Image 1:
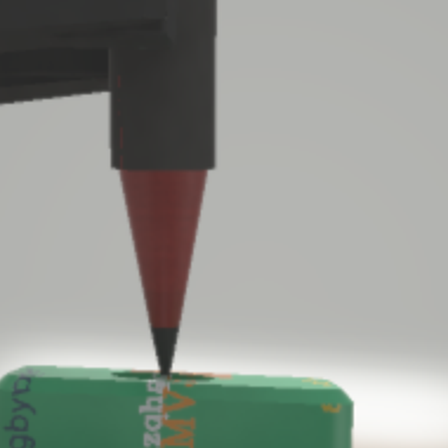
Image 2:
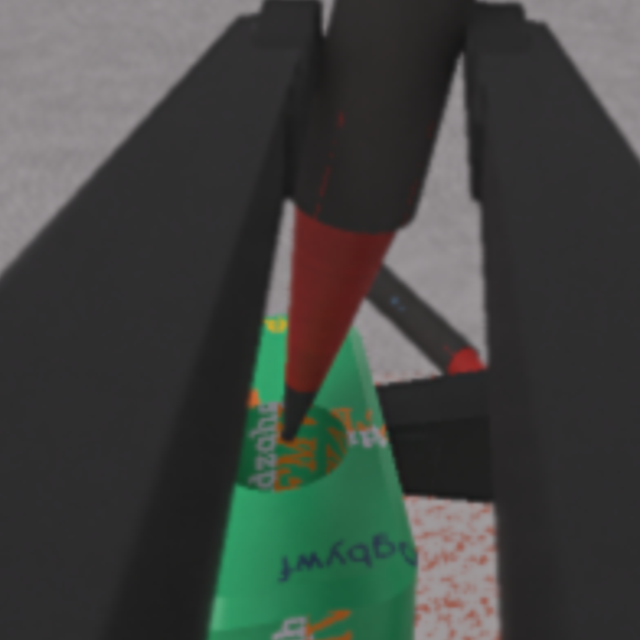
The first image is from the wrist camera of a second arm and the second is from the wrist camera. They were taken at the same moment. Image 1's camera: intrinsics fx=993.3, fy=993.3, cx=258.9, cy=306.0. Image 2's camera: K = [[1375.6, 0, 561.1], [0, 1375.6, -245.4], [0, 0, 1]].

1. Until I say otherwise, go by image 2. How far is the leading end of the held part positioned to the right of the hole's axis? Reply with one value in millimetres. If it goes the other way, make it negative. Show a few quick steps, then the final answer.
Leading end at (287, 438), hole at (279, 443)
Gap along the axis ≈ 0.2 mm
Pushed straight in, it lands at (287, 440)
Its miss has a component of 7.9 px to the right
Scale that way ≈ 10.09 px/mm
Offset = 7.9 / 10.09 = 0.8 mm
Final answer: 0.8
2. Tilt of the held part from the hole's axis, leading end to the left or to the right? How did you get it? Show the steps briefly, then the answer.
Leading end at (287, 438)
30 mm back along its center line: (359, 170)
If it were straight, that would be at (295, 161)
The difference has a component of 63.8 px to the right
At about 10.35 px/mm, that's 63.8 / 10.35 = 6.2 mm
Its back end leans asin(6.2 / 30) = 12° that way, so its leading end points to the left
Final answer: Left
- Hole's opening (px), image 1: (163, 376)
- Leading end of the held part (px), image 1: (165, 374)
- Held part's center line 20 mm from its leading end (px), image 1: (163, 223)
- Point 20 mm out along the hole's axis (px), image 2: (284, 260)
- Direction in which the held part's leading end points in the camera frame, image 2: [-0.26, 0.95, 0.15]
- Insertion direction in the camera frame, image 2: [-0.06, 0.98, 0.16]
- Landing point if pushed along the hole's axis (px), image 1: (165, 376)
